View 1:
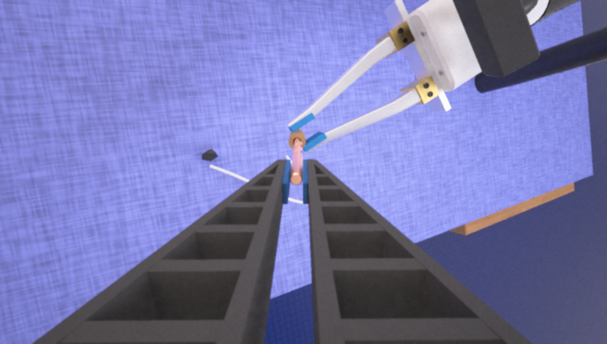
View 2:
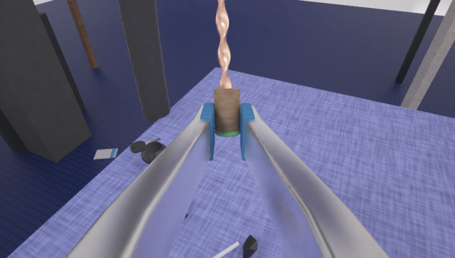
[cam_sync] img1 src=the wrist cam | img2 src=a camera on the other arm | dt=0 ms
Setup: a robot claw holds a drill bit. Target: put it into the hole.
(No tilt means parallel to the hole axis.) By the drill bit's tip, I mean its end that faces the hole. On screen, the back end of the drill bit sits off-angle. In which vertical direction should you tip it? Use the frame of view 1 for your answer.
Up

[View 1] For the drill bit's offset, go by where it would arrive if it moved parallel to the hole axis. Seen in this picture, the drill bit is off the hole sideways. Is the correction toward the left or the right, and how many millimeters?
Toward the left, 1.2 mm

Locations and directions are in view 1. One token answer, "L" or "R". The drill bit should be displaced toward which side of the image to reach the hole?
L
